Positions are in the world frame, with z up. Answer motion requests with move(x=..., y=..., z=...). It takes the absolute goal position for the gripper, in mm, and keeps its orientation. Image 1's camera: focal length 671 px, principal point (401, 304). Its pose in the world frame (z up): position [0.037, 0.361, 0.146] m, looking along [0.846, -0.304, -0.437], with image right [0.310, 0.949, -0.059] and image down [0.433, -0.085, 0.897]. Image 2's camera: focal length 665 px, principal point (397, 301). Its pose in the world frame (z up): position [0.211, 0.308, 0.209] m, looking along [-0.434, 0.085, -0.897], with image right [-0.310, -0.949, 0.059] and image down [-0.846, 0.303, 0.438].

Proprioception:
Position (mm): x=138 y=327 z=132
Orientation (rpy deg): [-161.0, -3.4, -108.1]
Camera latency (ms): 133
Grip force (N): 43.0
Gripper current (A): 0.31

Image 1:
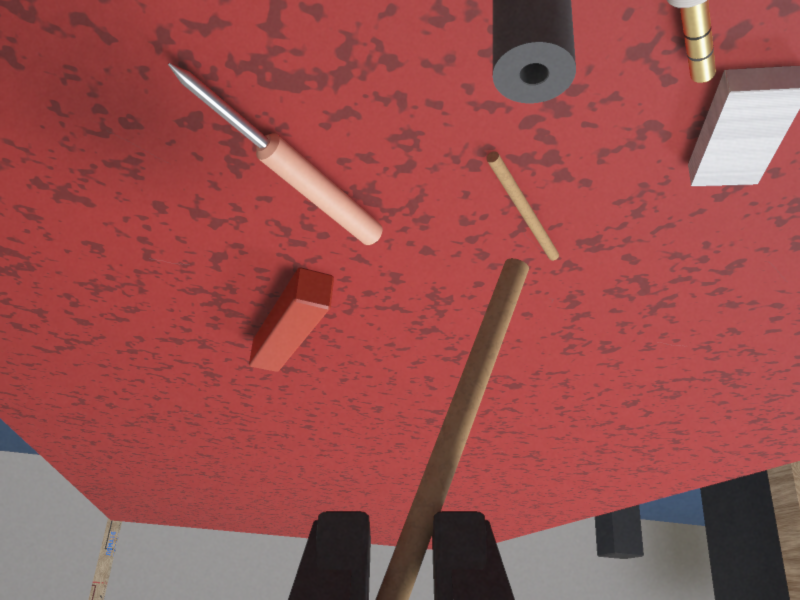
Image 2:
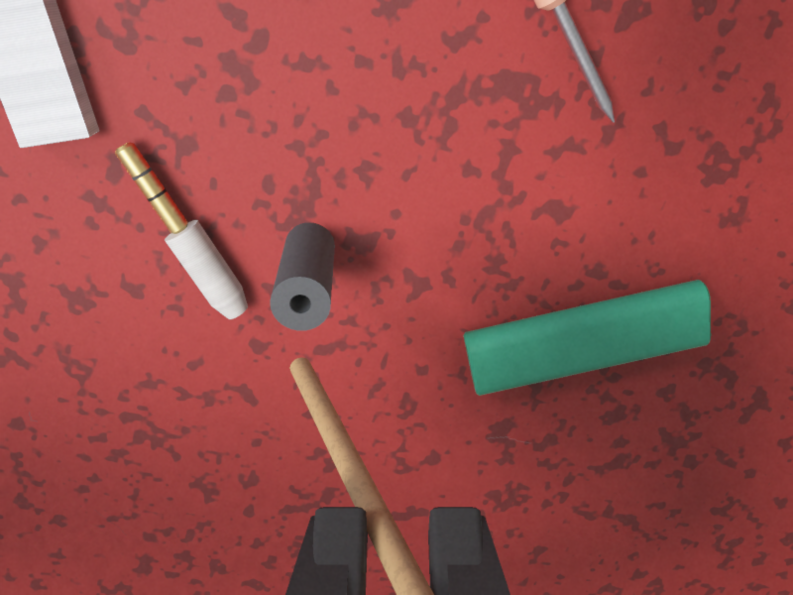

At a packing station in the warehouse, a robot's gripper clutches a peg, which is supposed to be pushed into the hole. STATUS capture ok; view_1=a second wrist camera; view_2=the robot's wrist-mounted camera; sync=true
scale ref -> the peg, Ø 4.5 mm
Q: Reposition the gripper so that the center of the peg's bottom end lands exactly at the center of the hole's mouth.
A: move(x=134, y=332, z=91)
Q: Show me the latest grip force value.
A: 43.0 N
